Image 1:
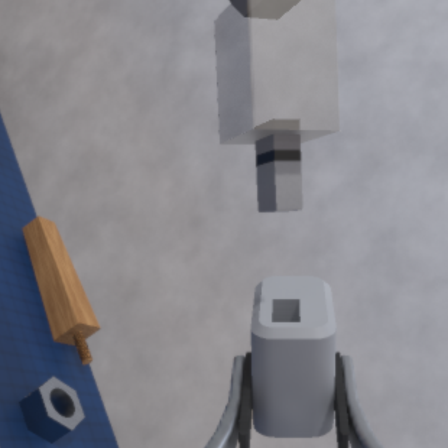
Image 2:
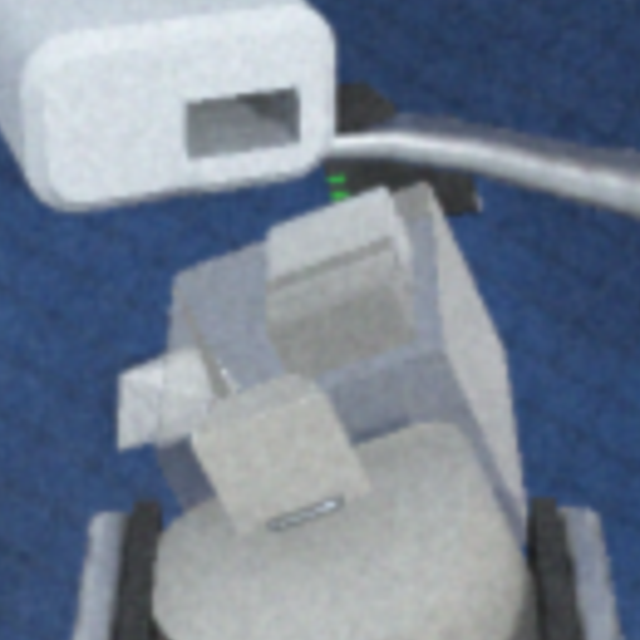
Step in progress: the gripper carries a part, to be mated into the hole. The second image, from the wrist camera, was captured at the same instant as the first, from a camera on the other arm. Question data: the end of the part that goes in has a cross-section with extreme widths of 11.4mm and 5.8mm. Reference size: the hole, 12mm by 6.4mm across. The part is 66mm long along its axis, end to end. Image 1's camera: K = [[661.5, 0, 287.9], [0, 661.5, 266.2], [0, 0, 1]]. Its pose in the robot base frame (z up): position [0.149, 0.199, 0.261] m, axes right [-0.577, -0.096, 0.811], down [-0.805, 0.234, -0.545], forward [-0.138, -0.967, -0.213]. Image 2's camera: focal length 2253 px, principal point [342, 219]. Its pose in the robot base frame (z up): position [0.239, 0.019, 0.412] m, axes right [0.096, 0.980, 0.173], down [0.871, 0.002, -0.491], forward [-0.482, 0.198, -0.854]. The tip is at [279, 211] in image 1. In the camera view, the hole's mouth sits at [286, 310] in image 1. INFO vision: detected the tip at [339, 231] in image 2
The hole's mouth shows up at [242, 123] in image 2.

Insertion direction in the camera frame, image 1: [0.00, 0.93, 0.38]
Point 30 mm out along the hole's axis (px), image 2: [339, 248]
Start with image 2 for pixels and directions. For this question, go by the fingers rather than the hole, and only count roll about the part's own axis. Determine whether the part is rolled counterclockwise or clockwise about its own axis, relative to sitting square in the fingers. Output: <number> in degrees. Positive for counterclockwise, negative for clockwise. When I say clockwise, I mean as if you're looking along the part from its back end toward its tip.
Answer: 22
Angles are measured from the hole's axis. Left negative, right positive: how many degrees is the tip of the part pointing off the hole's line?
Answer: 18°
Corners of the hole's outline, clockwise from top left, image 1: [272, 298], [299, 298], [300, 322], [271, 322]
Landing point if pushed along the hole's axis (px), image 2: [261, 132]
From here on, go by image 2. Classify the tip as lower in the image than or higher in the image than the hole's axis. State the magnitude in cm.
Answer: 0.13 cm lower
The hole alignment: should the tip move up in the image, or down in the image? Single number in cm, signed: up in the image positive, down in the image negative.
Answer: 0.13
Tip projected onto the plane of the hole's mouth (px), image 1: [280, 313]
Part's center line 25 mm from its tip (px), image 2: [342, 376]
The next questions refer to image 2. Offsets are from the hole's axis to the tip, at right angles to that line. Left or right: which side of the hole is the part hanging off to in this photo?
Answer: right
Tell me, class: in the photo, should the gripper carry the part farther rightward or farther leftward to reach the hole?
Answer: It should carry it farther leftward.
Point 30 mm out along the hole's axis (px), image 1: [285, 182]
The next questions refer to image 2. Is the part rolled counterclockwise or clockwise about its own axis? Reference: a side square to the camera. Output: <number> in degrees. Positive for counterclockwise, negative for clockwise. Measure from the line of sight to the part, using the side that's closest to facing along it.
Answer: 22
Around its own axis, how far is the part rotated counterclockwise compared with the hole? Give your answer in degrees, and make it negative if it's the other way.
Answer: 22
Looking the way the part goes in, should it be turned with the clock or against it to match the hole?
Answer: With it
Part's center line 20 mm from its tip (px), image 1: [276, 116]
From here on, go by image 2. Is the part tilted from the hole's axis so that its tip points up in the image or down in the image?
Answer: Up
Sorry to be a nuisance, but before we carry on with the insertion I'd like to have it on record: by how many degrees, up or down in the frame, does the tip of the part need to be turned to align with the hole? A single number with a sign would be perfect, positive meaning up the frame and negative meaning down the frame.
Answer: -2°
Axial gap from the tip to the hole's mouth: 2.43 cm
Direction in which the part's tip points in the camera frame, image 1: [0.04, 1.00, 0.07]
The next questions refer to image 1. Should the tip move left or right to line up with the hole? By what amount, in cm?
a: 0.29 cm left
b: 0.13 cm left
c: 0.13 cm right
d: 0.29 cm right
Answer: c
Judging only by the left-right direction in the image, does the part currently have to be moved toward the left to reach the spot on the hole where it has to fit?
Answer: No
